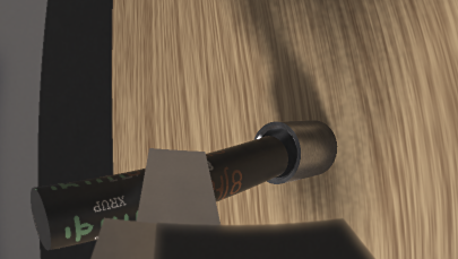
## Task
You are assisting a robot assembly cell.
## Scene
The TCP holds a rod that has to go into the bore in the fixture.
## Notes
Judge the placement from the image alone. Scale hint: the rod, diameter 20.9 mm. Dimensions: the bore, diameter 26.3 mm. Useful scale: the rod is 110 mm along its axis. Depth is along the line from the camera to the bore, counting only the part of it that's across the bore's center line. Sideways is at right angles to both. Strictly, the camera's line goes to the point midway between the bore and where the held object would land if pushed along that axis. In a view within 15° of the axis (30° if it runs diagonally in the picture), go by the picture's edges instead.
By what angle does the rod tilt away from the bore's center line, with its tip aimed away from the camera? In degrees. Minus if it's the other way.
0.1

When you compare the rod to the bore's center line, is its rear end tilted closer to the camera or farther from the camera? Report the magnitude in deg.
0.1 deg closer

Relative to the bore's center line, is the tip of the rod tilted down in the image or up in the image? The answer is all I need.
Up

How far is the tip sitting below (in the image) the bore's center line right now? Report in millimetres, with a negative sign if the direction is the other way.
1.5

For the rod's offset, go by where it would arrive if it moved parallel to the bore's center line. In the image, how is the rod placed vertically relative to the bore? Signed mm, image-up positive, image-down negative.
-1.5 mm

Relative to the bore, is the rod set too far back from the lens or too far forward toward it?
Too far forward toward the lens, 4.7 mm.

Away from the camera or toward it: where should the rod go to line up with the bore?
Away from it

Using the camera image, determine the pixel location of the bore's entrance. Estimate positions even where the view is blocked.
(274, 153)

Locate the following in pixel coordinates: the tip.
(270, 156)

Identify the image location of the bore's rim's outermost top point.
(272, 128)

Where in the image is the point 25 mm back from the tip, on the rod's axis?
(235, 169)

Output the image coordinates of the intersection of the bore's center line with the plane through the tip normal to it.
(263, 154)

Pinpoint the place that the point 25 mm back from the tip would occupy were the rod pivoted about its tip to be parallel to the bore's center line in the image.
(233, 160)

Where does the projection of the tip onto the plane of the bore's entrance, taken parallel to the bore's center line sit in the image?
(282, 155)
